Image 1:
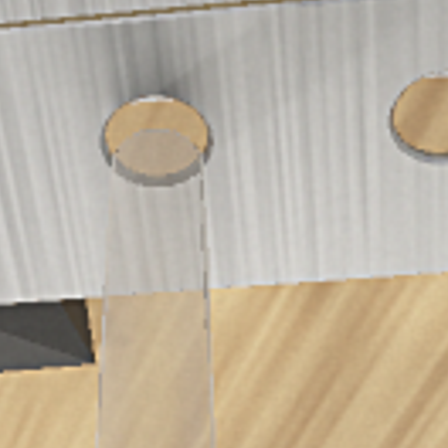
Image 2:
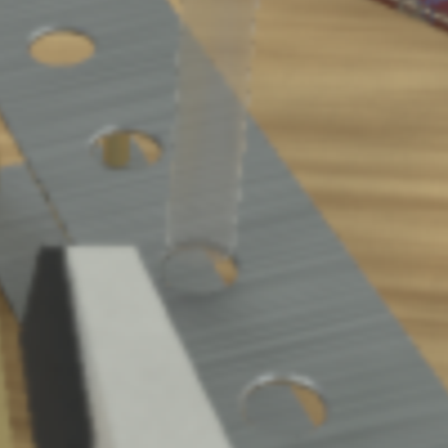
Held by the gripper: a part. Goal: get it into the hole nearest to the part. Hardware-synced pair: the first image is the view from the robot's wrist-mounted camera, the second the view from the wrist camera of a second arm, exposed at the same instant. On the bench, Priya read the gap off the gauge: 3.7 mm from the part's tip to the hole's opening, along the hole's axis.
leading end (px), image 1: (157, 162)
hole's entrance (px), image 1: (156, 142)
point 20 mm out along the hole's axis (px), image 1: (154, 263)
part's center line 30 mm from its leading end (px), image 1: (156, 366)
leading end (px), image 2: (200, 247)
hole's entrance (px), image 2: (199, 265)
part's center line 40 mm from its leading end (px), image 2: (217, 26)
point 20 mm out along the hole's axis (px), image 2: (207, 163)
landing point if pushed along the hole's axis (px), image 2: (198, 265)
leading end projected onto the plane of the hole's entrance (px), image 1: (158, 142)

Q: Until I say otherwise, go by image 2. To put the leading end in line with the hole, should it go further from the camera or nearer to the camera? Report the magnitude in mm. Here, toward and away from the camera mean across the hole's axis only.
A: nearer, 0.2 mm

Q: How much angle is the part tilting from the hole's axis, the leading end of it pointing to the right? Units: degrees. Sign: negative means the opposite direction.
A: 0

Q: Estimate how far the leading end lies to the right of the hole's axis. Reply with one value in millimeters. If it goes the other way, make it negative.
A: -0.1
